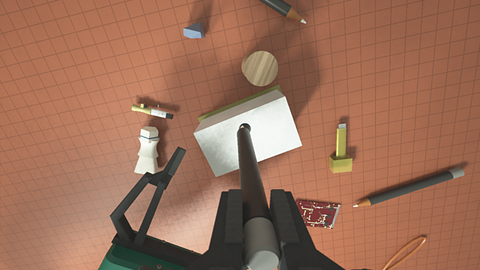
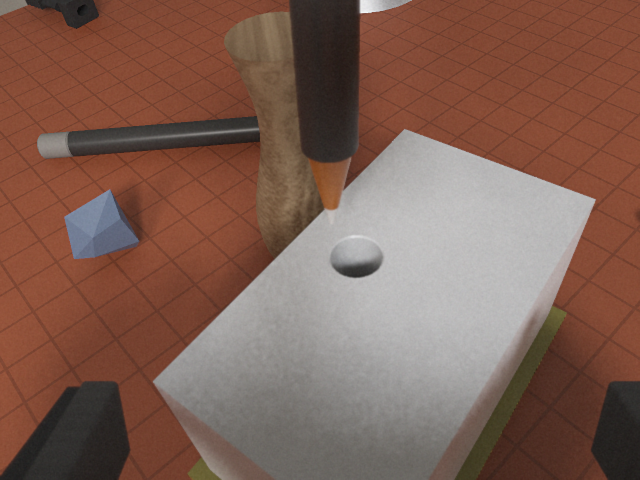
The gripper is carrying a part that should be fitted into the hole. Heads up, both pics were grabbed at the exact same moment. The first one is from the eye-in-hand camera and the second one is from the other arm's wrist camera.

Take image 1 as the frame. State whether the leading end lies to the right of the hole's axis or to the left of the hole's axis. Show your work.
Leading end at (242, 126), hole at (245, 128)
Gap along the axis ≈ 8.8 mm
Pushed straight in, it lands at (242, 123)
Its miss has a component of 2.7 px to the left
Scale that way ≈ 0.97 px/mm
Offset = 2.7 / 0.97 = 2.8 mm
Answer: Left
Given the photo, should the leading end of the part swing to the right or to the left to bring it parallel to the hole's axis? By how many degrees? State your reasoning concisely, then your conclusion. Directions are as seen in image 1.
Leading end at (242, 126)
50 mm back along its center line: (245, 145)
If it were straight, that would be at (242, 145)
The difference has a component of 2.9 px to the right
At about 1.3 px/mm, that's 2.9 / 1.3 = 2.2 mm
Its rear end leans asin(2.2 / 50) = 3° that way, so its leading end points to the left
Answer: Right, 3 degrees
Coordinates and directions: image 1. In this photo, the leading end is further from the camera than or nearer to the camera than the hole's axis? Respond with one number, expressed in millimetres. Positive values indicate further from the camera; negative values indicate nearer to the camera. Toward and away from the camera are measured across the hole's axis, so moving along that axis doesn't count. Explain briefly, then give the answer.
Image 1: leading end at (242, 126), hole at (245, 128)
Image 2: leading end at (331, 222), hole at (356, 256)
Let g be the gap along the axis, d the offset away from image 1's camera, and s the offset to the right in image 1
s ≈ -2.8 mm
In image 1 it looks -2.8 mm out along the axis: 0.31 g + 0.95 d + 0.02 s = -2.8
In image 2 it looks 8.2 mm out along the axis: 0.64 g - 0.65 d + 0.41 s = 8.2
Solving: g = 8.8 mm, d = -5.7 mm
Answer: -5.7
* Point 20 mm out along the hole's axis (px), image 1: (245, 135)
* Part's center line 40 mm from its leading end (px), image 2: (326, 68)
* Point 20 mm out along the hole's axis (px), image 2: (353, 196)
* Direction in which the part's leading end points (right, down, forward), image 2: [0.04, 0.68, 0.73]
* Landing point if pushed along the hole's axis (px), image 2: (334, 246)
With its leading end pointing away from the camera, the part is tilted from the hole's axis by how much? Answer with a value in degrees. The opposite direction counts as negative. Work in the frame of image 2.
-1
